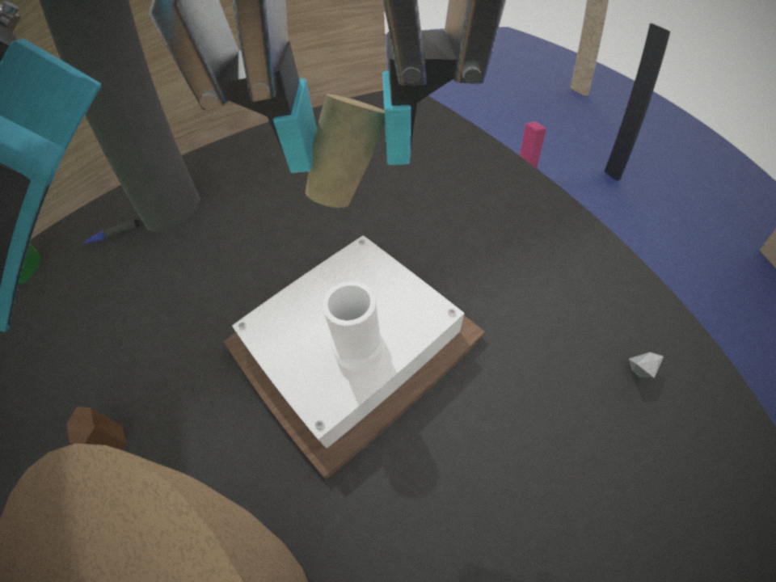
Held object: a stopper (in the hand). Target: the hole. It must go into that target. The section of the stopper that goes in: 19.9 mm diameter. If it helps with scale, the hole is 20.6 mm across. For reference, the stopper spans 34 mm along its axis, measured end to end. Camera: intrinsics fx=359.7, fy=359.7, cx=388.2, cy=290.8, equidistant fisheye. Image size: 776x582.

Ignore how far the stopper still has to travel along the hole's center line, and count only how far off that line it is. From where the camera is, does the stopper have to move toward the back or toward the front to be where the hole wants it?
front
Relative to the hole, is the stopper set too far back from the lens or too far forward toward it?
Too far back from the lens, 1.1 mm.
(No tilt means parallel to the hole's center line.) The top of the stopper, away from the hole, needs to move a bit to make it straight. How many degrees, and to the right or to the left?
25.7° to the left
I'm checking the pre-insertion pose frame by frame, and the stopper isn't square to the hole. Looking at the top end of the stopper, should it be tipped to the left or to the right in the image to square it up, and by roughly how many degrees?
To the left, about 25.7°
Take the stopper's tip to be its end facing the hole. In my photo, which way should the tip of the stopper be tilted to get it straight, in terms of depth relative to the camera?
Away from the camera
